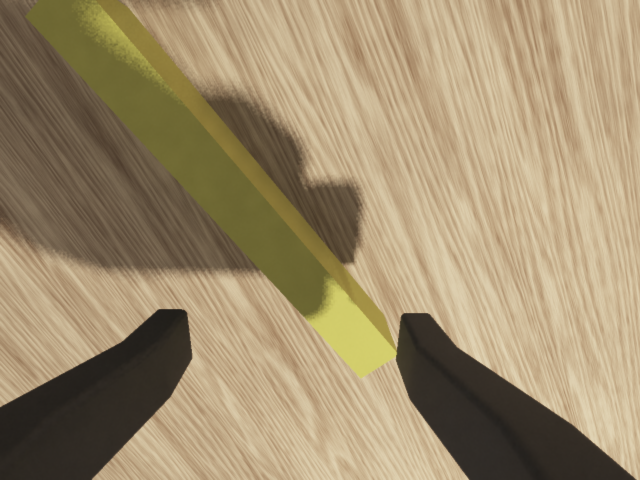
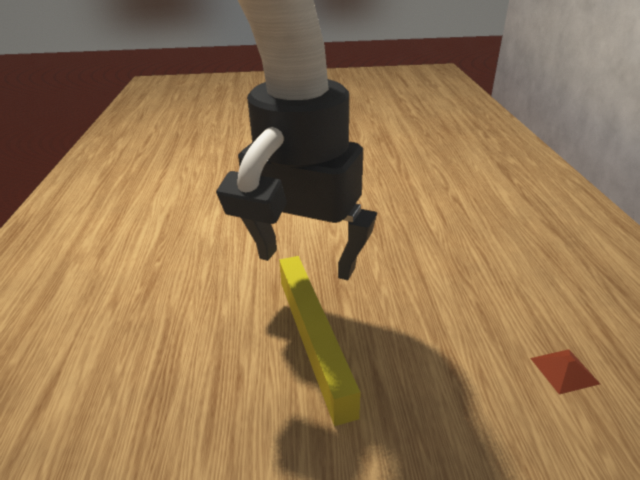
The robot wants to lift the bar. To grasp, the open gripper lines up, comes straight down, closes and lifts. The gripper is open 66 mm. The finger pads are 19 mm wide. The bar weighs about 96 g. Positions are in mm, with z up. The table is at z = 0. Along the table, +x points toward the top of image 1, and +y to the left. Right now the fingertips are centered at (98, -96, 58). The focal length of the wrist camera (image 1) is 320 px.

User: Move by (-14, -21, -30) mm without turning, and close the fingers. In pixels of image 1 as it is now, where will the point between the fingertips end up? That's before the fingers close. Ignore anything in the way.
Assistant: (350, 323)

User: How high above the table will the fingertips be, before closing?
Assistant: 28 mm

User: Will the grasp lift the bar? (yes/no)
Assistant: yes

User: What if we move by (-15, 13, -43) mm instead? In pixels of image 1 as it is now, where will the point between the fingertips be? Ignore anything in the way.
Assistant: (273, 309)

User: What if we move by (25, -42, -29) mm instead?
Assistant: (407, 234)

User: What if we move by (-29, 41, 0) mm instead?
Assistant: (178, 408)

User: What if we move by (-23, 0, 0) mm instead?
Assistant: (296, 395)

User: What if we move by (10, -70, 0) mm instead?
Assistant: (520, 309)

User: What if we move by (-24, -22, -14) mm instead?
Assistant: (355, 368)
